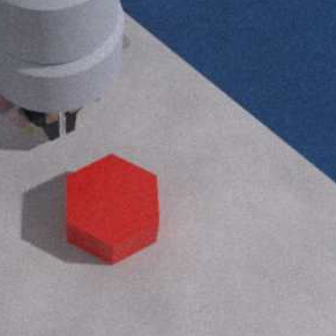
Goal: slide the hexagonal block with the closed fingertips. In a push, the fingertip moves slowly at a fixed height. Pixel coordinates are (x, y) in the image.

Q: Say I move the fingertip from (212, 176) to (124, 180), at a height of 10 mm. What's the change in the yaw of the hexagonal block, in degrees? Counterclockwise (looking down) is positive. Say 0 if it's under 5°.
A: 37

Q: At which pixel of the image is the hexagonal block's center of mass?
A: (111, 209)
